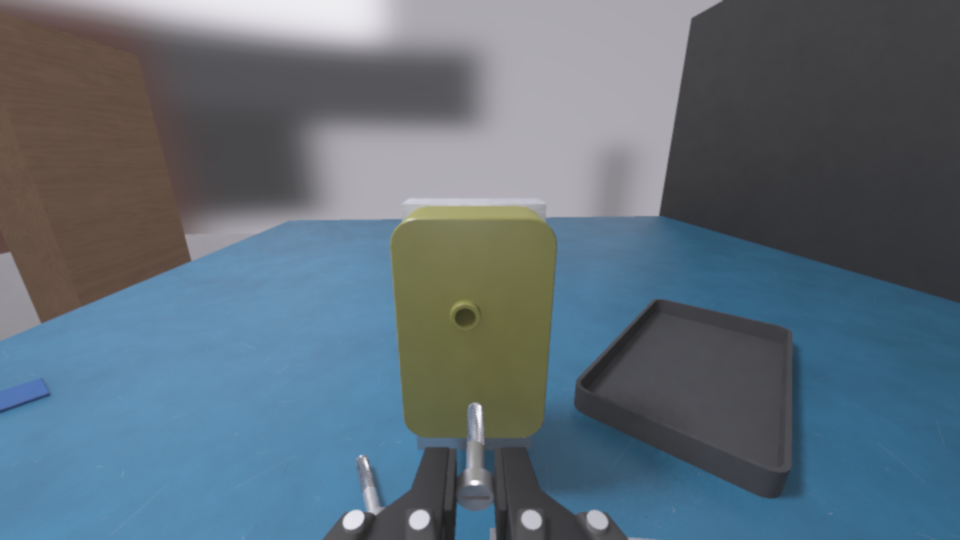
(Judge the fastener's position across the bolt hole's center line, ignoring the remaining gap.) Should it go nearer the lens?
Yes
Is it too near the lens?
No
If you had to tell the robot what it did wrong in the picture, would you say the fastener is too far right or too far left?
I'd say it's too far right.
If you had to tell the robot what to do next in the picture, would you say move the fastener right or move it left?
I'd say move it left.
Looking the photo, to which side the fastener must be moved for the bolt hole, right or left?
Left
